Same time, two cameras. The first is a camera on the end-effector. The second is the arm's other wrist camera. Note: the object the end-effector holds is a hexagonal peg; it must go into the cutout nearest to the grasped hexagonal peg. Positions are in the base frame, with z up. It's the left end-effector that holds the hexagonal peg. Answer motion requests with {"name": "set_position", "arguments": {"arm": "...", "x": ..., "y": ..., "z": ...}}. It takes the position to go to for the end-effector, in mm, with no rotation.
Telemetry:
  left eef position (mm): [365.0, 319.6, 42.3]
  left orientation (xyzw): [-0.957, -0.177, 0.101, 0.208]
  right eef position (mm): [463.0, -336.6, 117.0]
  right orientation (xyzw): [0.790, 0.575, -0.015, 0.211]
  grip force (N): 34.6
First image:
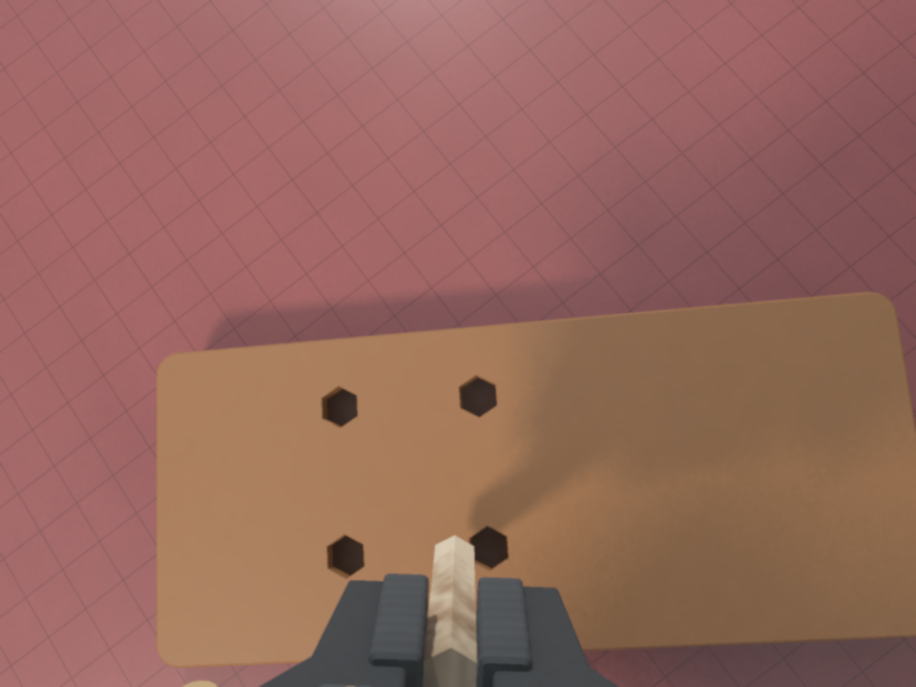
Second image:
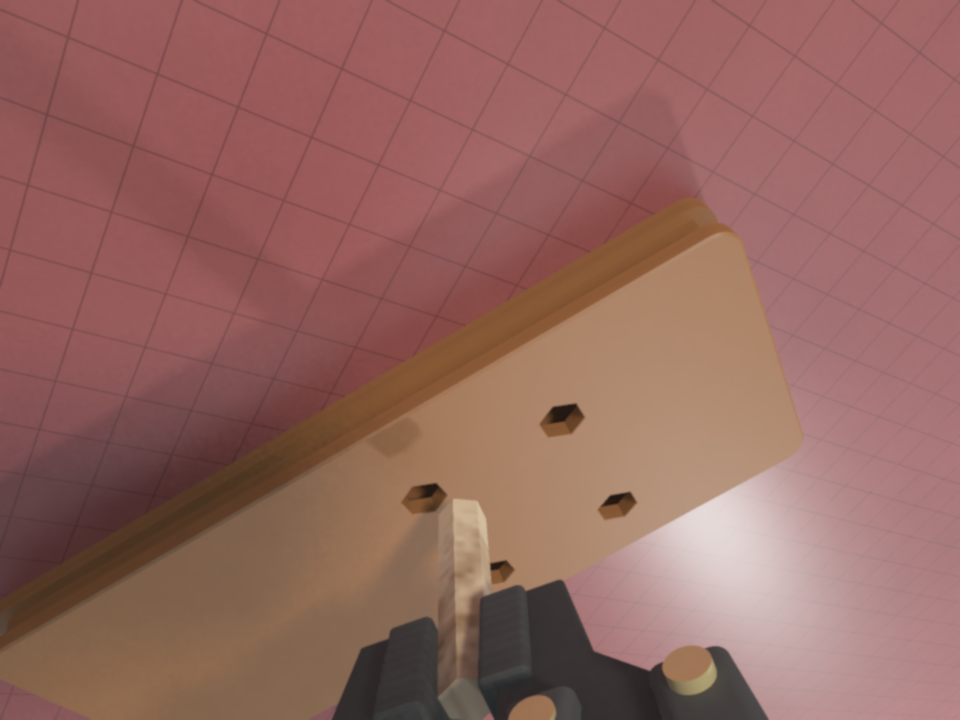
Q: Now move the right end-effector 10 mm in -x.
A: {"name": "set_position", "arguments": {"arm": "right", "x": 453.0, "y": -336.6, "z": 117.0}}

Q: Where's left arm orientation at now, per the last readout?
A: [-0.957, -0.177, 0.101, 0.208]

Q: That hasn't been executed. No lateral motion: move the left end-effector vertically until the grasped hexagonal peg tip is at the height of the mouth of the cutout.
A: {"name": "set_position", "arguments": {"arm": "left", "x": 365.0, "y": 319.6, "z": 35.0}}
